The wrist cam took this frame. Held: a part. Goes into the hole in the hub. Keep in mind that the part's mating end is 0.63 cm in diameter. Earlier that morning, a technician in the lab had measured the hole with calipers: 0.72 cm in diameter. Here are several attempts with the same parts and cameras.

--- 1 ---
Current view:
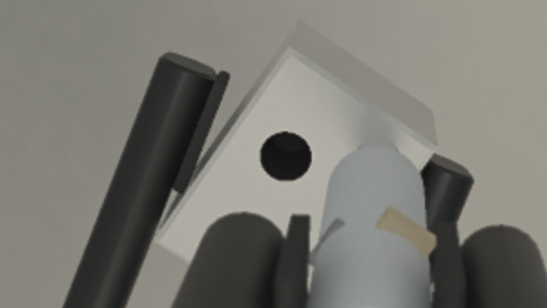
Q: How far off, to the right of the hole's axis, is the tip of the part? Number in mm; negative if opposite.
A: 12

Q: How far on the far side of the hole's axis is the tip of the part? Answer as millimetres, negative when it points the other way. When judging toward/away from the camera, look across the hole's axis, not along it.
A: -2

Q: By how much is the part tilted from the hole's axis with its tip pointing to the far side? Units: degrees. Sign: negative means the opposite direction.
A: 0

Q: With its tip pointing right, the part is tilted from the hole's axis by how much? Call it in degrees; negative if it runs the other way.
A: 1

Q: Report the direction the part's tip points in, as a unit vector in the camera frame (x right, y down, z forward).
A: [-0.04, -0.26, 0.97]

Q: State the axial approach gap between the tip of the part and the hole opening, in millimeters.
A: 2 mm

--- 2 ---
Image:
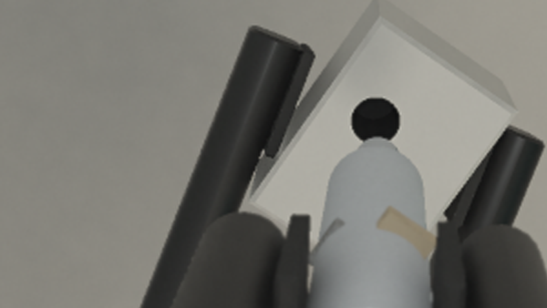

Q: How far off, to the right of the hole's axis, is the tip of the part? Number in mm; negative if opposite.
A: 0

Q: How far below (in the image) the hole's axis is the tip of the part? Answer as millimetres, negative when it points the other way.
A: 2

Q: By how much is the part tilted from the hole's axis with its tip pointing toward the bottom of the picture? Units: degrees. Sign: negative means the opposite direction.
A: 0

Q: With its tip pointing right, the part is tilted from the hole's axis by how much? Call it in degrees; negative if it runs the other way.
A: 2

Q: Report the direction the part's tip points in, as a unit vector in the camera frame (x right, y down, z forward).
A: [-0.04, -0.26, 0.97]

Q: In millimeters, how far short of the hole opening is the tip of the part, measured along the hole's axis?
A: Can't tell exactly when looking along the axis: about 2 to 22 mm. A side view would help.

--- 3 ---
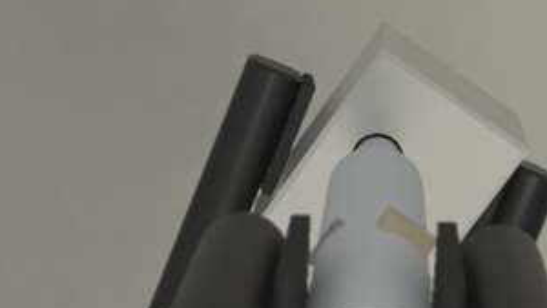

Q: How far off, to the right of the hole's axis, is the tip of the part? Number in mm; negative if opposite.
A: 0

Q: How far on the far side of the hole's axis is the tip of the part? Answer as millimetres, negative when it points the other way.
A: 0

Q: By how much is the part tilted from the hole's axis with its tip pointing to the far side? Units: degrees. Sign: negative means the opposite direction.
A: 0

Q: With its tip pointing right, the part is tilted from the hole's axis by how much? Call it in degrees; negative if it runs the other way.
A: 0

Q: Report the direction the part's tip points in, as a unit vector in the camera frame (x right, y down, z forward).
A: [-0.04, -0.26, 0.97]

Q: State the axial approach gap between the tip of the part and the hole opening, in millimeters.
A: 0 mm

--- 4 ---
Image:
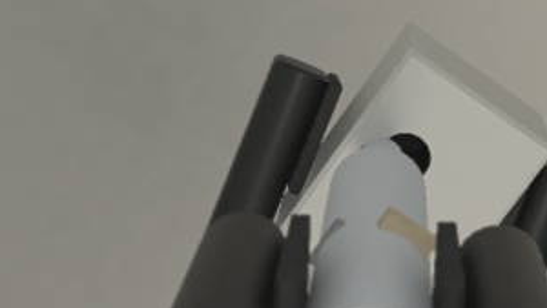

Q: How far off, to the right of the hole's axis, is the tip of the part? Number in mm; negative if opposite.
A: -3

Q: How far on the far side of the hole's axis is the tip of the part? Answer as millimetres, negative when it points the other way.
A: 0

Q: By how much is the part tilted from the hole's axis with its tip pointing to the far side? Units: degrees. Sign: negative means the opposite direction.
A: 0

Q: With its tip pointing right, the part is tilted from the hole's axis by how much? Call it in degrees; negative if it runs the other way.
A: 0

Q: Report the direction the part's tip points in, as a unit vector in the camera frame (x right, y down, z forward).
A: [-0.04, -0.26, 0.97]

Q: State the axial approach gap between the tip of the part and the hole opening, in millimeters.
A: 2 mm

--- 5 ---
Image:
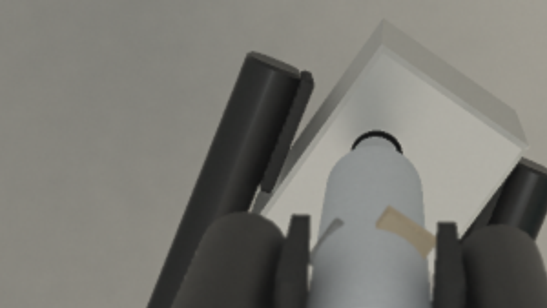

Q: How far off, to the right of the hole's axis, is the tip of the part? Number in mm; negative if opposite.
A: 0

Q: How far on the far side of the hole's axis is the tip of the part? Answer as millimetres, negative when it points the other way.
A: 0

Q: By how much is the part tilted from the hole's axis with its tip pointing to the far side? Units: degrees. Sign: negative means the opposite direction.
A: 0

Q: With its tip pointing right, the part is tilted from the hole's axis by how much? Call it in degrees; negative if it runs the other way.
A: 0

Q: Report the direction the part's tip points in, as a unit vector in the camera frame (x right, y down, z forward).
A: [-0.05, -0.26, 0.97]

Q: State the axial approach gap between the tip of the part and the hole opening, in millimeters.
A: 0 mm

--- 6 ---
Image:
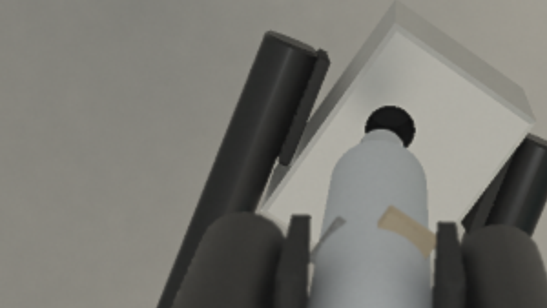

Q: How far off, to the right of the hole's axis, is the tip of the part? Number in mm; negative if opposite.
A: -1

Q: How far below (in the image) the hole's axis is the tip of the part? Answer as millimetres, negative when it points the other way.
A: 1

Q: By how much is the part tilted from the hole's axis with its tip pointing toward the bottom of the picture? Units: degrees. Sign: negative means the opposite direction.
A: -1

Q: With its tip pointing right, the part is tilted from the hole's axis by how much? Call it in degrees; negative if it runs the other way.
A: 0

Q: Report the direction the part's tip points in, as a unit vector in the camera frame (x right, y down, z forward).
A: [-0.03, -0.28, 0.96]

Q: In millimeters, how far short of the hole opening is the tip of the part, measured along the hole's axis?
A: Can't tell exactly when looking along the axis: about 0 to 17 mm. A side view would help.

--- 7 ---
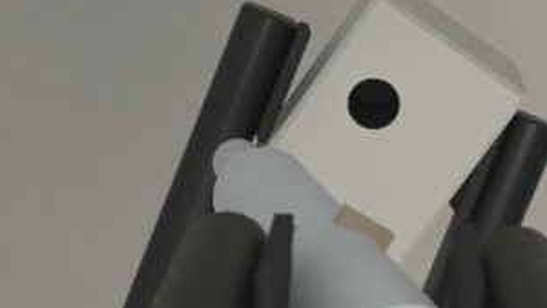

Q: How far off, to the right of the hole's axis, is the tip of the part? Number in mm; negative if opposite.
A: -16

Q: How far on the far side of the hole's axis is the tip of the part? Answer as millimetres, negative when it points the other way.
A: 12

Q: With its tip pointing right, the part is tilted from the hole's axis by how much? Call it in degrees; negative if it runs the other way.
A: -18

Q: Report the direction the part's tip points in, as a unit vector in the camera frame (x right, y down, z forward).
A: [-0.36, -0.25, 0.90]

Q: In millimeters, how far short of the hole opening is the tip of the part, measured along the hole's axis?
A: Can't tell exactly when looking along the axis: about 0 to 11 mm. A side view would help.
